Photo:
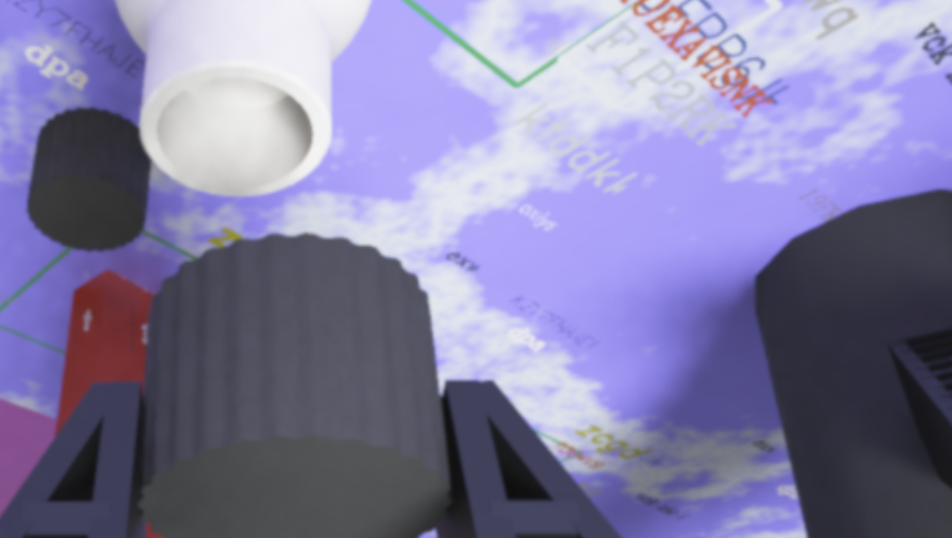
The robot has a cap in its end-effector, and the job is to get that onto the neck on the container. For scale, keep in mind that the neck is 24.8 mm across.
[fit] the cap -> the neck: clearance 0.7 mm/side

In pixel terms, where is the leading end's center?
(288, 323)

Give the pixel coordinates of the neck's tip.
(235, 136)

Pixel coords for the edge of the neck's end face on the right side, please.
(326, 138)

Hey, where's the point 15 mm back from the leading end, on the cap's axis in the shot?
(291, 439)

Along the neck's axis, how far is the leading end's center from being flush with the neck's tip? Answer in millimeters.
30 mm

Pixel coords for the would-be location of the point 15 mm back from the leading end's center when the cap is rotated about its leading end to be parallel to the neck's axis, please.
(286, 441)

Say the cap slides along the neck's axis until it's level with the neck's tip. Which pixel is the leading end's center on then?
(291, 125)

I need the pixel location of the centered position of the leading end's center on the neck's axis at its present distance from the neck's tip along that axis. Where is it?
(225, 332)

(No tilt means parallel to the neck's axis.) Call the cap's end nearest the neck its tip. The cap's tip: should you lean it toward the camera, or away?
toward

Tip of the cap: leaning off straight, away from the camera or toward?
Away

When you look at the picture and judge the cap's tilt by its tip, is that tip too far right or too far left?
The tip is too far left.

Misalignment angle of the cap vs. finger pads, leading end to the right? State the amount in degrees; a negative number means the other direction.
0

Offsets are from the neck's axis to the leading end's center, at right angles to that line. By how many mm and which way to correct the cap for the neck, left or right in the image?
7 mm left

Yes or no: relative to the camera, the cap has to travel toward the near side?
No

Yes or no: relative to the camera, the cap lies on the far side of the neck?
No
